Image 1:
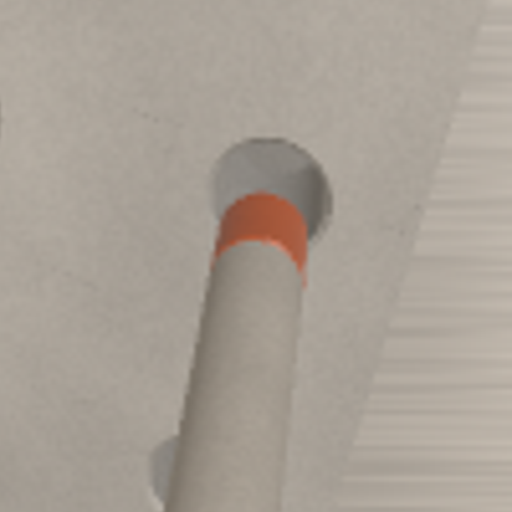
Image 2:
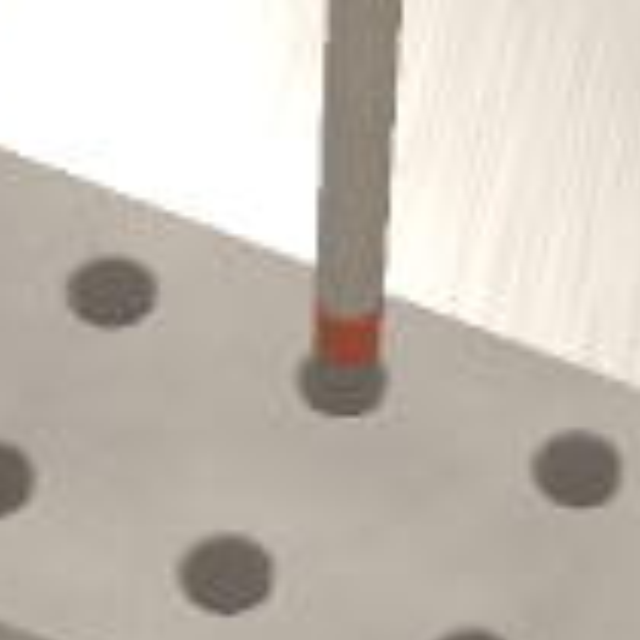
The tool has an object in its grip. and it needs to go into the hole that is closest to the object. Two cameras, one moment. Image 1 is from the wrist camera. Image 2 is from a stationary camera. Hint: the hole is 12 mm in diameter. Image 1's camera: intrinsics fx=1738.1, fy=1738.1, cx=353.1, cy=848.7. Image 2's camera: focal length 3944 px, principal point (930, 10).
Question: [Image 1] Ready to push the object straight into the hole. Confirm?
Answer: Yes. It's lined up and straight, so push it straight in.
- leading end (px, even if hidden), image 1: (263, 233)
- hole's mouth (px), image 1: (268, 202)
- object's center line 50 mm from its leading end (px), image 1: (224, 496)
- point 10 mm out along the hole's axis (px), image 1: (262, 243)
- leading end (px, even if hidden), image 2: (346, 345)
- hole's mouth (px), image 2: (344, 378)
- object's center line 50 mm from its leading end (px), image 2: (358, 109)
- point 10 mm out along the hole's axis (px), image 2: (346, 335)
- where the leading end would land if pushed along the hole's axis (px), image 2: (344, 378)
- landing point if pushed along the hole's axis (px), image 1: (268, 202)

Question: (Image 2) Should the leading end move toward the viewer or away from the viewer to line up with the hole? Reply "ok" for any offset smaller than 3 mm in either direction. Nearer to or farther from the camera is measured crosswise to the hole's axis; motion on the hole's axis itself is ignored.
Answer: ok
